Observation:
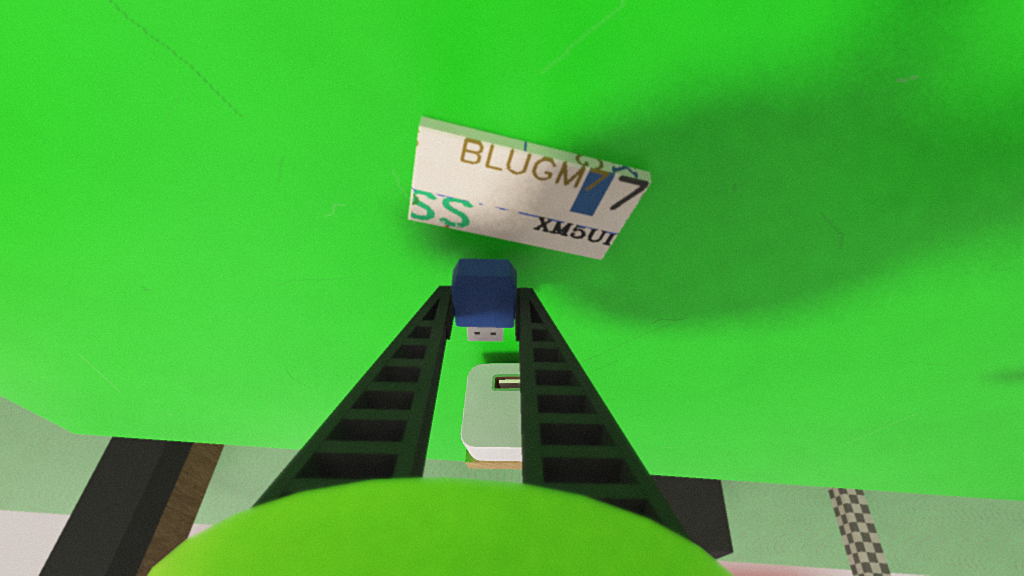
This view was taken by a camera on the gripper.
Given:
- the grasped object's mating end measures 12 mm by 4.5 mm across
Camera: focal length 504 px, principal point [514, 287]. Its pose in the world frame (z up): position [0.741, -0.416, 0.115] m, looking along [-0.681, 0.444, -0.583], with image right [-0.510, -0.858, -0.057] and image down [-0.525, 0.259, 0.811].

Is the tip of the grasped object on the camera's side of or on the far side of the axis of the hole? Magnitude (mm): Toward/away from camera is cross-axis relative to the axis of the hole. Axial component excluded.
Far side, 1.6 mm
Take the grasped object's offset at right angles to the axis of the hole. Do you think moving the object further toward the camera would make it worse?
No
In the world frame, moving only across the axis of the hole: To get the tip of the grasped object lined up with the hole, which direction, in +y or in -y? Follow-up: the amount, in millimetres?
-y, 3.0 mm
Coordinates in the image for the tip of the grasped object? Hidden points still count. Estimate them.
[485, 335]
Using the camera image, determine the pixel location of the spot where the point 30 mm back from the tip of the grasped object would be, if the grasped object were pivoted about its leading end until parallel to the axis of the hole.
[466, 283]
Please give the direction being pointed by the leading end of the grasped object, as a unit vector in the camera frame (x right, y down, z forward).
[-0.04, 0.56, 0.83]
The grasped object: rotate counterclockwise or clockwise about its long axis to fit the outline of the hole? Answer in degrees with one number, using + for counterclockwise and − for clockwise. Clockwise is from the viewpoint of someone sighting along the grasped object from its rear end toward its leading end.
-3
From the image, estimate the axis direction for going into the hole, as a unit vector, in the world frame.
[-0.92, 0.39, 0.00]
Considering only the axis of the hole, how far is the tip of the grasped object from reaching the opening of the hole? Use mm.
35.7 mm
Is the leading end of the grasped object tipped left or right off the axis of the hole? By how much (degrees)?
Left, 9 deg
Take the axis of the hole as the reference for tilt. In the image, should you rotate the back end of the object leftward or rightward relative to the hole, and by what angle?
Leftward, 9°
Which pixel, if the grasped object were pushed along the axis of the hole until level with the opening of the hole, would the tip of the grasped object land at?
[502, 381]
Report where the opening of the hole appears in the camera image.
[510, 382]
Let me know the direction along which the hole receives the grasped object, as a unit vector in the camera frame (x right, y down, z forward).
[0.14, 0.58, 0.80]
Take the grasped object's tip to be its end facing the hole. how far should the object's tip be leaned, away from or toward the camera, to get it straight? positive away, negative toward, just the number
-5°
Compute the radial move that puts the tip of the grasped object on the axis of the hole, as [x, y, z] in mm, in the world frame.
[-1.3, -3.0, 0.5]
